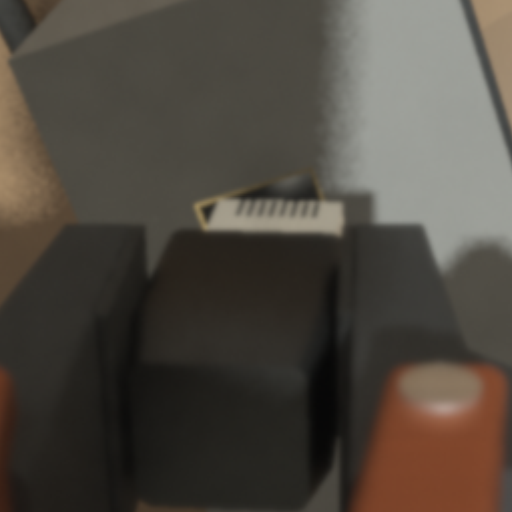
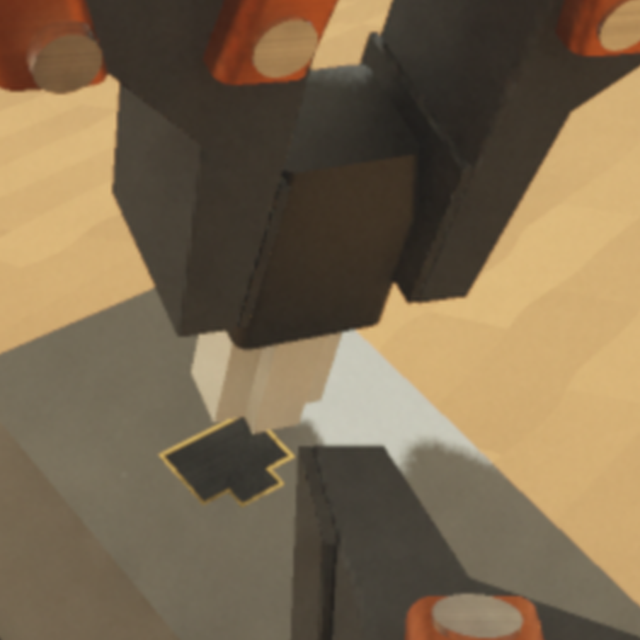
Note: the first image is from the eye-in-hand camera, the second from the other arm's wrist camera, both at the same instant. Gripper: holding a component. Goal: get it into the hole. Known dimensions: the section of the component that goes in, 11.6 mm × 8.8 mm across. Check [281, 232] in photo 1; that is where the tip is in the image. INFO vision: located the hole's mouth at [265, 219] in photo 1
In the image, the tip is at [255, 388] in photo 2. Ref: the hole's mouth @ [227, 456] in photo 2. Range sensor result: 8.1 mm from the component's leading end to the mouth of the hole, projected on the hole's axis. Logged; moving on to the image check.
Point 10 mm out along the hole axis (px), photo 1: [258, 259]
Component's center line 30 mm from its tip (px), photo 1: [232, 397]
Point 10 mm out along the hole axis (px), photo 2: [247, 393]
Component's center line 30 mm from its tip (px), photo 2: [314, 166]
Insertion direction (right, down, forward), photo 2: [-0.16, 0.65, 0.74]
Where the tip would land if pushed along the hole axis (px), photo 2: [238, 438]
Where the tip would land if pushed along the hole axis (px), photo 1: [286, 200]
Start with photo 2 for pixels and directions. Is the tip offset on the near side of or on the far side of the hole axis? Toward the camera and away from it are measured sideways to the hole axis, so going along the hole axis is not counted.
Far side
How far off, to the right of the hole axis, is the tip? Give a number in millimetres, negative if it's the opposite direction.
0.6
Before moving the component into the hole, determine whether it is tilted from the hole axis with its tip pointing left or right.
Right
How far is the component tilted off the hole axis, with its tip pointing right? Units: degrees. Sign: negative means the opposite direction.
3
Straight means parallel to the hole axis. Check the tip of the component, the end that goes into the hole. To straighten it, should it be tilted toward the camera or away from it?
Toward the camera
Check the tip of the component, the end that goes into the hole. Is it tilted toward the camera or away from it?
Away from it
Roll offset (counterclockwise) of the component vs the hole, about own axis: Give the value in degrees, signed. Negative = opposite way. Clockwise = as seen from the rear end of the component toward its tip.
-19
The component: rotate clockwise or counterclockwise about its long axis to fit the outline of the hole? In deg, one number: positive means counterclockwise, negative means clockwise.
19
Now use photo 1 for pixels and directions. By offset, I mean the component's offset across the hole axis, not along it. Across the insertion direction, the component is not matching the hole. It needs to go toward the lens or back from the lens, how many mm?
Back from the lens, 2.3 mm.
